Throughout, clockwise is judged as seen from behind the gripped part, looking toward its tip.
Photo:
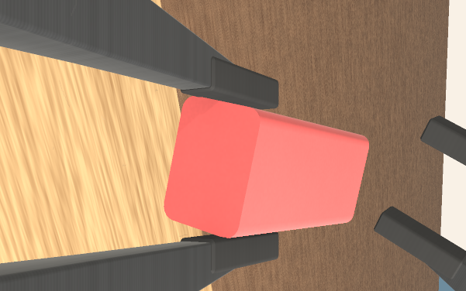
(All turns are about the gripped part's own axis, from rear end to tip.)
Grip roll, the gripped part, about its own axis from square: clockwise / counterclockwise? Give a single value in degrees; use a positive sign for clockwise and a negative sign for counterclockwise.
14
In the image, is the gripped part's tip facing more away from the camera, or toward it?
Away
